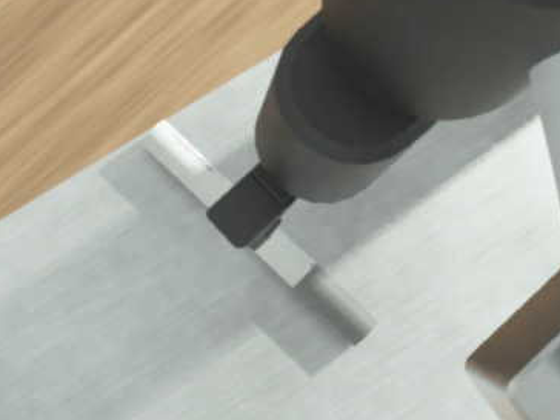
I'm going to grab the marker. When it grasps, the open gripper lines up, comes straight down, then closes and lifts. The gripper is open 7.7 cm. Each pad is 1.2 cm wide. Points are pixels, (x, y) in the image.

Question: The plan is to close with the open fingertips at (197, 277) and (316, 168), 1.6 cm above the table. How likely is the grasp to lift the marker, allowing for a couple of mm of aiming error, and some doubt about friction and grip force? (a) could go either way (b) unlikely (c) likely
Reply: b
